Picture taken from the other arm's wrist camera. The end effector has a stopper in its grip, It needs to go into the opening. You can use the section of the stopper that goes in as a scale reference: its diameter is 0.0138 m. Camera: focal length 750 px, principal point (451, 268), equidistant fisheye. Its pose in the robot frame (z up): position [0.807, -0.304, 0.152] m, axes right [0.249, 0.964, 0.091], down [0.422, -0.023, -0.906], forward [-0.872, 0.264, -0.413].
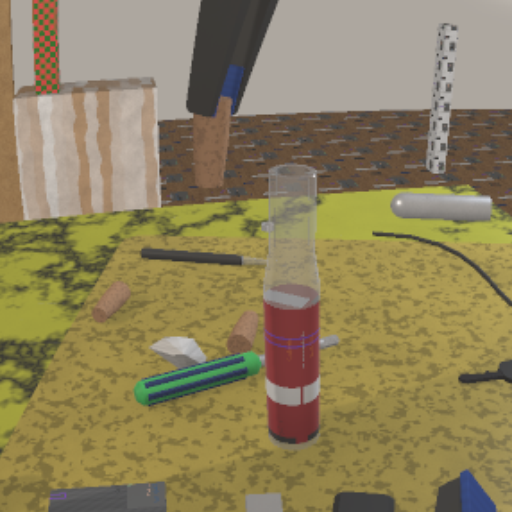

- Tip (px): (208, 184)
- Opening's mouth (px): (292, 170)
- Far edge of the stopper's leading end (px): (209, 181)
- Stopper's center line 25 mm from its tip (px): (211, 120)
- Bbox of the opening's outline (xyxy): [275, 165, 310, 176]
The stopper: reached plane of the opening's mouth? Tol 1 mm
Yes
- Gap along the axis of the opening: 1 mm
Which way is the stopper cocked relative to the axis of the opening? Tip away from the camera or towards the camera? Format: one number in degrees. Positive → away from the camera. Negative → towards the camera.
-4
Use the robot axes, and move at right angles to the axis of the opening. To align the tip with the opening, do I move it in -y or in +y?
+y
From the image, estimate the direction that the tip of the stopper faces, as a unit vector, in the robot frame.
[0.07, -0.05, -1.00]
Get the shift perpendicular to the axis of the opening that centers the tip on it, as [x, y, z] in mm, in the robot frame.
[-17.9, 33.8, 0.0]
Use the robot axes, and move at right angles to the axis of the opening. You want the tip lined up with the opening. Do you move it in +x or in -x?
-x
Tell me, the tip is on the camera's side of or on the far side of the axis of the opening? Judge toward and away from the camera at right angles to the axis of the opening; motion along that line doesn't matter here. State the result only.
Camera's side
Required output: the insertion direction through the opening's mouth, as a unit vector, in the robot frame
[0.00, 0.00, -1.00]
